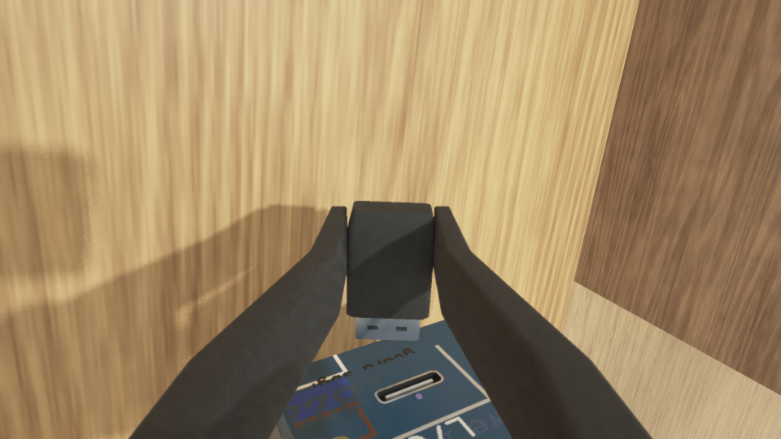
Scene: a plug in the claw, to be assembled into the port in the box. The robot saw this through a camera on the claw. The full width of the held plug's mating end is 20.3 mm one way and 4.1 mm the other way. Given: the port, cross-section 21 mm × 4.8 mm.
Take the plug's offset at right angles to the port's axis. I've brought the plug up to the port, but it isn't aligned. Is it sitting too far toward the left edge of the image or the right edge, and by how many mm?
The left edge, 7 mm

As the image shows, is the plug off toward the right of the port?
No

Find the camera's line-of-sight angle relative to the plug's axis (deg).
56°

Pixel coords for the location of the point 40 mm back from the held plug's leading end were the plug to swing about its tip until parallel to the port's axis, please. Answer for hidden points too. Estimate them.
(384, 218)

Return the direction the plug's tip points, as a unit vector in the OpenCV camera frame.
[-0.04, 0.93, 0.36]

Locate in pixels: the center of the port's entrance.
(409, 386)

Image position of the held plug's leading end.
(386, 336)

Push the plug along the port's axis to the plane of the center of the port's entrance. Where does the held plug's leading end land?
(387, 363)

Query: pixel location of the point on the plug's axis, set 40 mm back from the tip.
(391, 217)

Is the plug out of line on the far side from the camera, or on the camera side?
On the far side from the camera, 11 mm.

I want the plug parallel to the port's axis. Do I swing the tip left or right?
Right

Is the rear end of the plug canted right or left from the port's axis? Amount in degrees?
Right, 3°

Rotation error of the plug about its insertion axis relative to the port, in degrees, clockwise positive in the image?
+28
